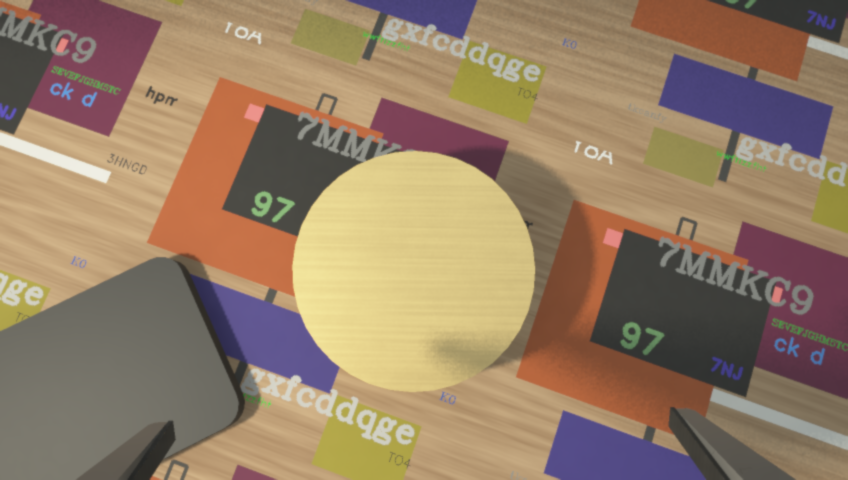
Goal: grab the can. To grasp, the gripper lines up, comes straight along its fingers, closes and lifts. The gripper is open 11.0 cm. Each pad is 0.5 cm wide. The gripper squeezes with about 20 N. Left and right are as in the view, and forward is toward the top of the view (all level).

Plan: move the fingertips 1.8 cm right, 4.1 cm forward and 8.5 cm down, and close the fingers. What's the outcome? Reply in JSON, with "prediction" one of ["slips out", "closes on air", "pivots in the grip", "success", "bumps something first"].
{"prediction": "bumps something first"}

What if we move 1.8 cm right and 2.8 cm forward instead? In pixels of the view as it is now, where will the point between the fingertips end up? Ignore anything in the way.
(501, 296)

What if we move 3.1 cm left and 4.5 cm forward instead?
(289, 226)

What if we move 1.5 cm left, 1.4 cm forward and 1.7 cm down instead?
(362, 359)

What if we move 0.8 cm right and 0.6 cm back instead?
(457, 452)
